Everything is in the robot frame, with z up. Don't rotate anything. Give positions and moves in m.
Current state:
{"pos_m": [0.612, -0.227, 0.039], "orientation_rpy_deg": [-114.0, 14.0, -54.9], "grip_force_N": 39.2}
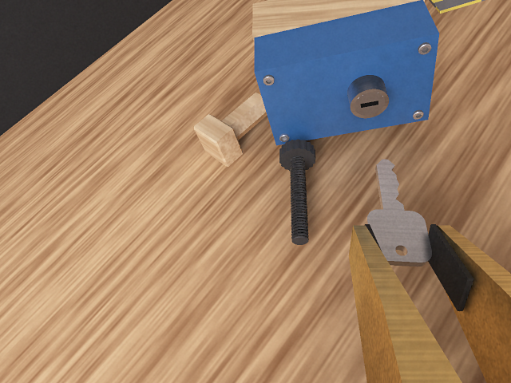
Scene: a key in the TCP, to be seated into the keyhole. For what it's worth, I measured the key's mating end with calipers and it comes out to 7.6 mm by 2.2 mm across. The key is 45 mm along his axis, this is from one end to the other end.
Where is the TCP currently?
[0.612, -0.227, 0.039]
